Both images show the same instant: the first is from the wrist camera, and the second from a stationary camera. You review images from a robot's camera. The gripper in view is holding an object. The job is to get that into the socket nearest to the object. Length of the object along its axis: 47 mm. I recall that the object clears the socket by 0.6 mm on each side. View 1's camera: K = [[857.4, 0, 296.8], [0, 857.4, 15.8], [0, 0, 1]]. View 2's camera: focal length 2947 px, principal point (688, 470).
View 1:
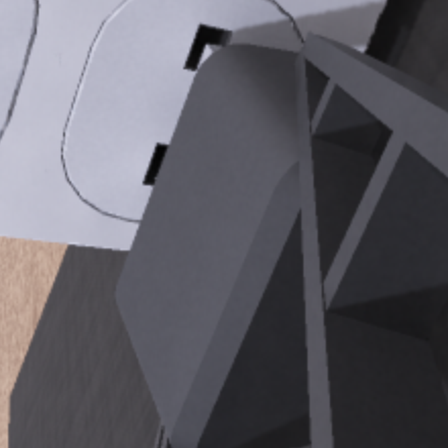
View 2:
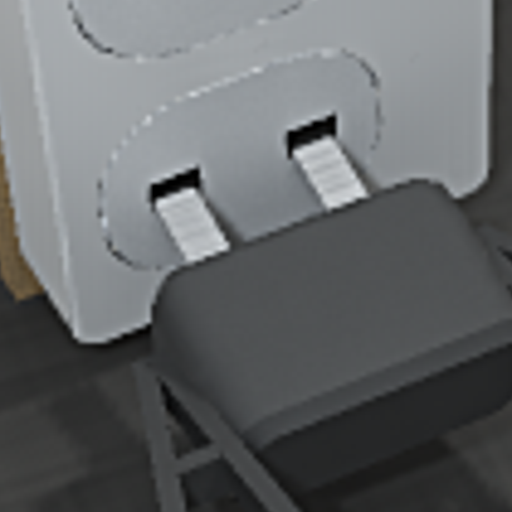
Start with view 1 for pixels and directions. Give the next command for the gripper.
Swing the object's tail end 7 degrees left and 7 degrees to the near side, pivoting on its tip. Move the object 1 mm to the near side. Then push it straight in.
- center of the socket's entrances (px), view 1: (186, 109)
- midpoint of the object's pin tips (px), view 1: (187, 120)
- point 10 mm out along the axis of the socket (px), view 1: (199, 140)
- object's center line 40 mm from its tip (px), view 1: (293, 288)
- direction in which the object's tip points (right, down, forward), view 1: [-0.43, -0.43, 0.79]
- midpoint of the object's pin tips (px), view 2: (242, 173)
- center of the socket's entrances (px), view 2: (244, 163)
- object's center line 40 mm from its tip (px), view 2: (368, 387)
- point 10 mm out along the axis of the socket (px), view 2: (275, 207)
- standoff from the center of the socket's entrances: 2 mm
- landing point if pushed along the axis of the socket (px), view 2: (237, 166)
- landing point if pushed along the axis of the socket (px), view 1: (185, 115)
